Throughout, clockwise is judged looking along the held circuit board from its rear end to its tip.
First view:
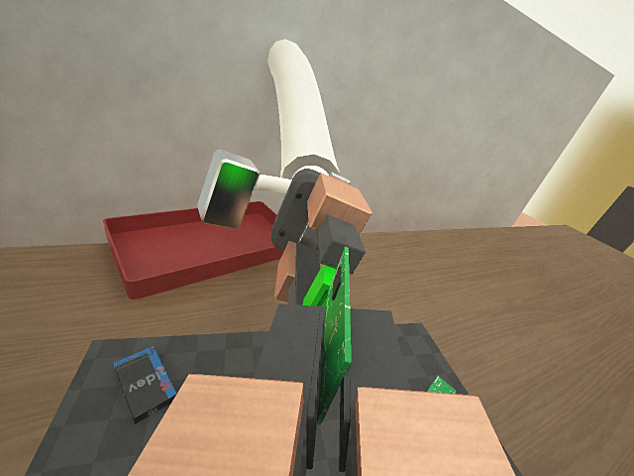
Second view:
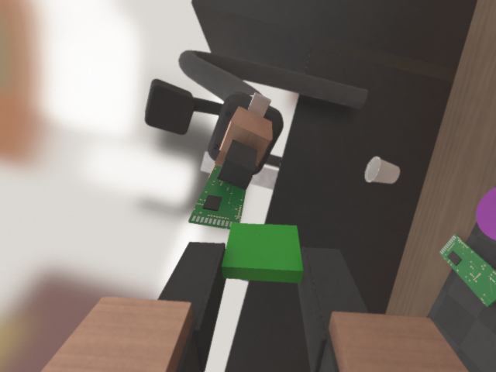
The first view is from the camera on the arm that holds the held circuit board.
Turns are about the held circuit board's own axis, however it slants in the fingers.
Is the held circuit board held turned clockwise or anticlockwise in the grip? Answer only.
clockwise
